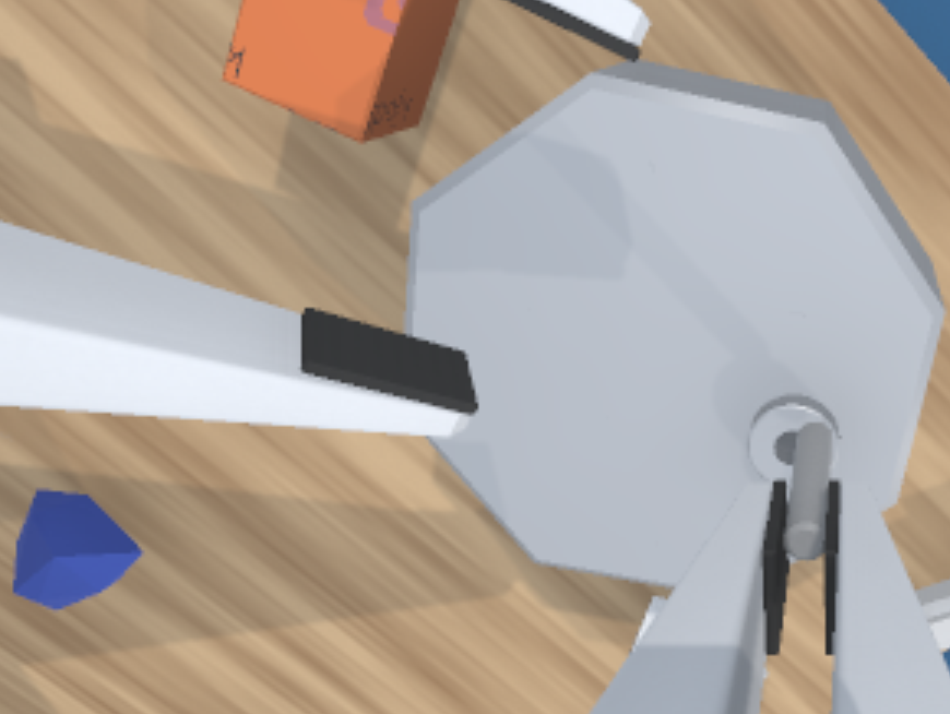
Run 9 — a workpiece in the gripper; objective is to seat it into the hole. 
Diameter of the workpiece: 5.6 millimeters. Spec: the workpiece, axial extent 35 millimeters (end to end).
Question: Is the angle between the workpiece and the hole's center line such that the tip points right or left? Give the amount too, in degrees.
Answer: 0.3 degrees left
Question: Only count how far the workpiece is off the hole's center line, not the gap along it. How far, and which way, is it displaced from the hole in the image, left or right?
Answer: 3 mm right
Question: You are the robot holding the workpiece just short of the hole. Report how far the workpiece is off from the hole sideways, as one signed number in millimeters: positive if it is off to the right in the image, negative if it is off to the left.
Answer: +3 mm
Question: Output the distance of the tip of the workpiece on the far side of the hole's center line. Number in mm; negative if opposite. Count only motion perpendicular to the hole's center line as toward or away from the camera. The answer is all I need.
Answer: -4
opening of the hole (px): [792, 448]
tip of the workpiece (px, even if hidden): [814, 436]
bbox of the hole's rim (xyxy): [773, 430, 811, 465]
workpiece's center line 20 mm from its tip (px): [809, 493]
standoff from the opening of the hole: 2 mm
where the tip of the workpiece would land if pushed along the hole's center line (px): [815, 430]
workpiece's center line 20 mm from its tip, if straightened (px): [809, 493]
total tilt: 0.3 degrees
